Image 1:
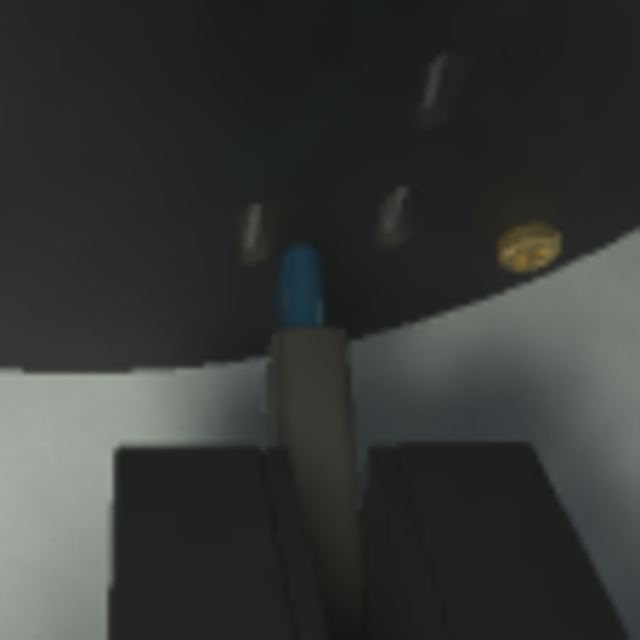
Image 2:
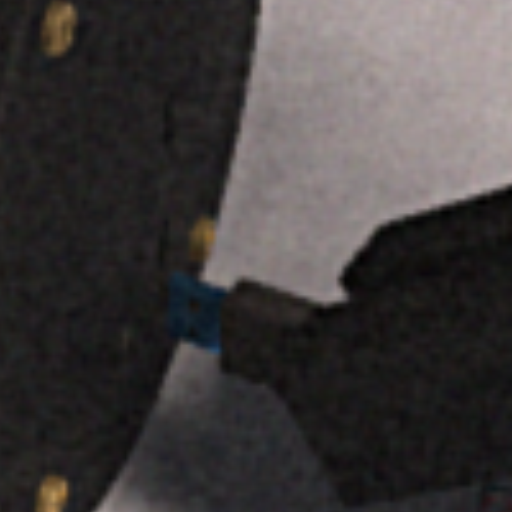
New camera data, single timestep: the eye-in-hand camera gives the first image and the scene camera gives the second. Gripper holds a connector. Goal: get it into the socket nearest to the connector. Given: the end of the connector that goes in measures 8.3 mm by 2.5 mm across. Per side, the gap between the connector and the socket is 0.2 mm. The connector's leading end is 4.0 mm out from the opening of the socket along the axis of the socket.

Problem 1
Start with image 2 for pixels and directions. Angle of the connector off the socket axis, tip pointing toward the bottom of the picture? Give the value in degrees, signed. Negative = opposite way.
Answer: -5

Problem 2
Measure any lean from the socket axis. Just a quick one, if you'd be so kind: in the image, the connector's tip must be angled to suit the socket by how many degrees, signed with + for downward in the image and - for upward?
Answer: +5°

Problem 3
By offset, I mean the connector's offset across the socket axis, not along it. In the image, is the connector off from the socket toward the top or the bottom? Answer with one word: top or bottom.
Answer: top

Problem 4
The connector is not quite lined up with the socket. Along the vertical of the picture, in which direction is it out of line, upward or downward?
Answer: Upward

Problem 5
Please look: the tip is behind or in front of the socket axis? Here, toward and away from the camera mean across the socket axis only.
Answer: Behind

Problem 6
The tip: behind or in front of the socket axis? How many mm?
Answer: Behind, 1.1 mm

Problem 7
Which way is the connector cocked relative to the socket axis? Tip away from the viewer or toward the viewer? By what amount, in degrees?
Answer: Away, 6°

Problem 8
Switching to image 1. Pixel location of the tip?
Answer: x=296, y=271

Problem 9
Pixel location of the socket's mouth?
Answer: x=255, y=233

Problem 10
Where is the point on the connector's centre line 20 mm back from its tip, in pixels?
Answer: x=313, y=526

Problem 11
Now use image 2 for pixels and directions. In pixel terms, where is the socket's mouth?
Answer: x=127, y=313

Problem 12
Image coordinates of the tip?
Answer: x=171, y=304

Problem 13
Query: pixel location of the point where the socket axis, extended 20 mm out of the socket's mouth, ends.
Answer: x=307, y=357

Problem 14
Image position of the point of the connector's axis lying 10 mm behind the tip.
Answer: x=255, y=332

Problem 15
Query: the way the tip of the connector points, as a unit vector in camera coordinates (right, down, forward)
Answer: [-0.89, -0.32, 0.34]

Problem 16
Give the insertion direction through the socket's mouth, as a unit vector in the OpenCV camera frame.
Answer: [-0.94, -0.24, 0.24]

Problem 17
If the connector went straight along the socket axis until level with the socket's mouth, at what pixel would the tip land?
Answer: x=135, y=295

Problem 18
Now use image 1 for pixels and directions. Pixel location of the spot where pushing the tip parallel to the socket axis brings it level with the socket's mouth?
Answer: x=285, y=224
